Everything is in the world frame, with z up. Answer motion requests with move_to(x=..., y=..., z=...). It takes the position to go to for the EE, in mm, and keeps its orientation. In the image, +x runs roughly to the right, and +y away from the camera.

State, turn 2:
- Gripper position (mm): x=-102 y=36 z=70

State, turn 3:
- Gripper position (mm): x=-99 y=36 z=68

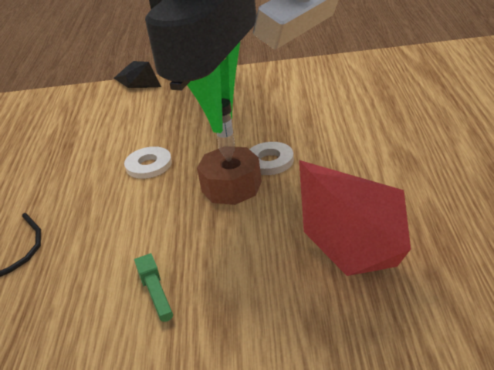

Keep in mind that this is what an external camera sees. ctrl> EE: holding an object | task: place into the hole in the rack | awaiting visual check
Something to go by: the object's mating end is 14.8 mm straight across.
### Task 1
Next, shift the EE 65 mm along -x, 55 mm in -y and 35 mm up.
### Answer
move_to(x=-164, y=-19, z=103)
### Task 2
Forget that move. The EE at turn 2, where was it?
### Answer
x=-102 y=36 z=70
